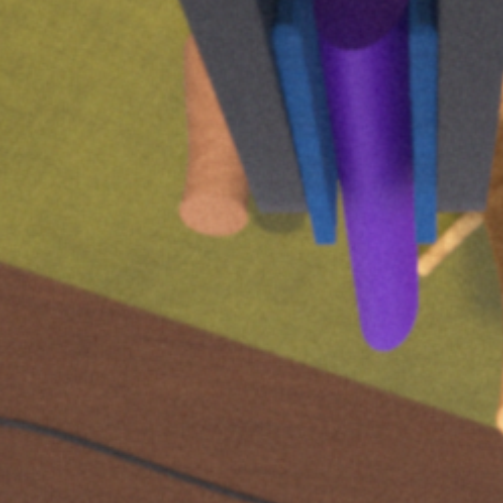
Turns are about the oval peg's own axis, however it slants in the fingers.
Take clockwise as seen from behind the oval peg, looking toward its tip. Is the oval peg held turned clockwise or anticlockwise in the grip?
Clockwise
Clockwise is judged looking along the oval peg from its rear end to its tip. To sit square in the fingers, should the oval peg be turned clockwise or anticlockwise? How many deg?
Anticlockwise, 11°
